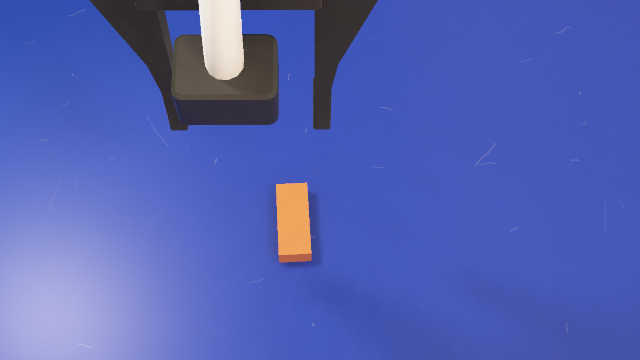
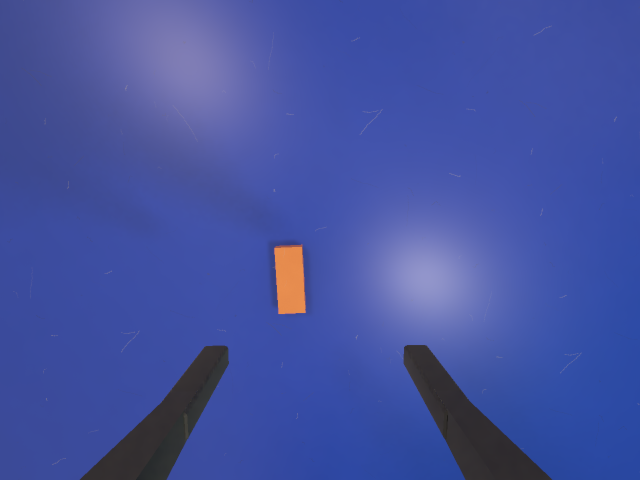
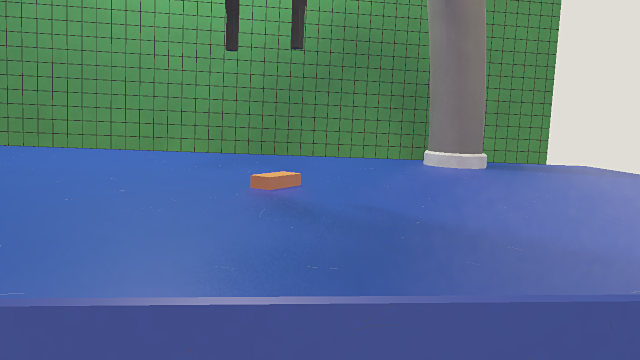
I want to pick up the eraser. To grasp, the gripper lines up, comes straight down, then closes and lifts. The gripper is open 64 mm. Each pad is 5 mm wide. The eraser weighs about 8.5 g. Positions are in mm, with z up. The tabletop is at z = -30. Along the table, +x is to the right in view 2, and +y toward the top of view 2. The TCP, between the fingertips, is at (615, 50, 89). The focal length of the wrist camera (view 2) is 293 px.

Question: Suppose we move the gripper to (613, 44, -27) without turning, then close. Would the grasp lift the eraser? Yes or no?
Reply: Yes
